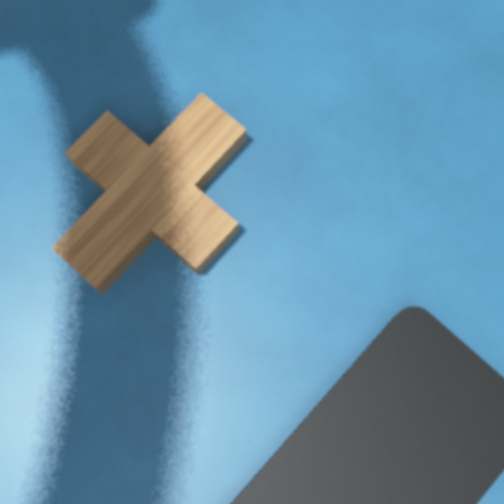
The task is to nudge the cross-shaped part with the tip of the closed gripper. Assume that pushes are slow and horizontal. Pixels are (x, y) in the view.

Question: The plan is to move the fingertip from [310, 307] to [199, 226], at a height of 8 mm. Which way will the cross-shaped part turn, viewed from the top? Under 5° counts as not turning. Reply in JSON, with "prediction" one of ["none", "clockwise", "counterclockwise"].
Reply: {"prediction": "none"}
